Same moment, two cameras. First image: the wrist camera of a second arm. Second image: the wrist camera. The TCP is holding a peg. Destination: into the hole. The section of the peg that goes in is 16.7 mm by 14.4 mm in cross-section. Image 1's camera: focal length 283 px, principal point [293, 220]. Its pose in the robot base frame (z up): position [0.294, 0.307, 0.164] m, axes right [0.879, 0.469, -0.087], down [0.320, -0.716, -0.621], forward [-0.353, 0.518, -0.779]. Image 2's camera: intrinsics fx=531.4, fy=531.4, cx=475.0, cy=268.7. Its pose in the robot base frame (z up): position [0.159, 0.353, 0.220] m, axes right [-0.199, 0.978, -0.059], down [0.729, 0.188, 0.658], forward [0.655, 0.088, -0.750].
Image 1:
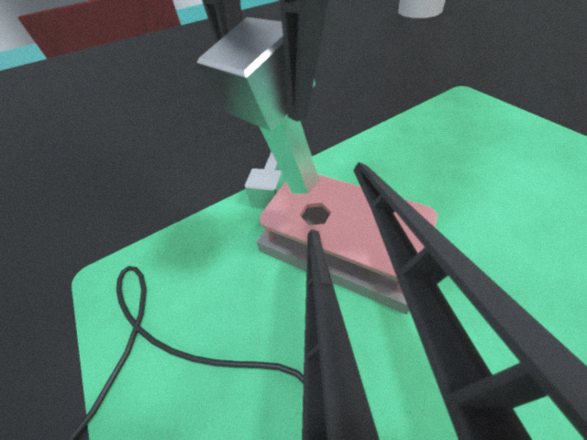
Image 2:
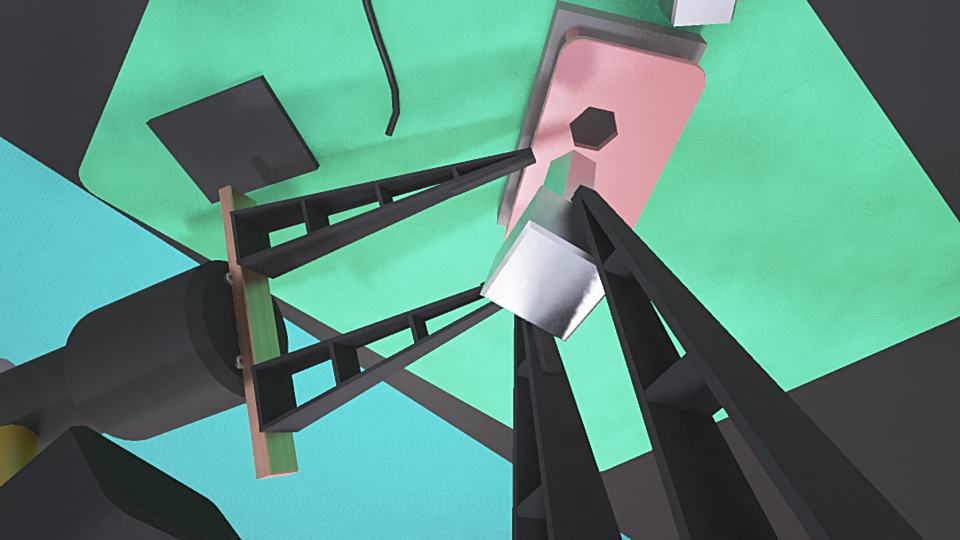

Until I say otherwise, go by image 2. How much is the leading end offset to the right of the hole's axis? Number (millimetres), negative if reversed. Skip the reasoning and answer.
-9.9
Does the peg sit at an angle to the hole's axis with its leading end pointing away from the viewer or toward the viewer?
away
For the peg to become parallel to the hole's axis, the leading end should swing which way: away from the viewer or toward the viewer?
toward
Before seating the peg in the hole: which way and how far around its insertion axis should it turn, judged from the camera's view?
counterclockwise 14°
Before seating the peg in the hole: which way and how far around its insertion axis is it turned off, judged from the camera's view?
clockwise 14°
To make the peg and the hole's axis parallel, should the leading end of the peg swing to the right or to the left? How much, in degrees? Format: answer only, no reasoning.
left, 7°
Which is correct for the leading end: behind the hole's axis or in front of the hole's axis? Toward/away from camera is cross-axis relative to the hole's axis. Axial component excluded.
in front
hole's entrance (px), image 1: [315, 213]
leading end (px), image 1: [302, 181]
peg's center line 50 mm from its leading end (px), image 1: [266, 91]
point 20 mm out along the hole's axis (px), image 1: [314, 190]
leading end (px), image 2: [572, 174]
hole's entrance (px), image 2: [593, 129]
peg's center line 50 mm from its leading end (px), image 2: [556, 250]
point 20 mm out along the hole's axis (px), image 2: [600, 155]
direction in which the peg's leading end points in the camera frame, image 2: [0.23, -0.52, 0.82]
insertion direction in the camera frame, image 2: [0.06, -0.66, 0.75]
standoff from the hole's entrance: 36.9 mm
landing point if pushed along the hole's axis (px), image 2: [565, 122]
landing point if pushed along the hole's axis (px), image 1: [306, 227]
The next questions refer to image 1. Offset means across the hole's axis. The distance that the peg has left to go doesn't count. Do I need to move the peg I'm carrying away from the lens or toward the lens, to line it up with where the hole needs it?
I need to move it away from the lens.
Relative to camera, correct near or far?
Far
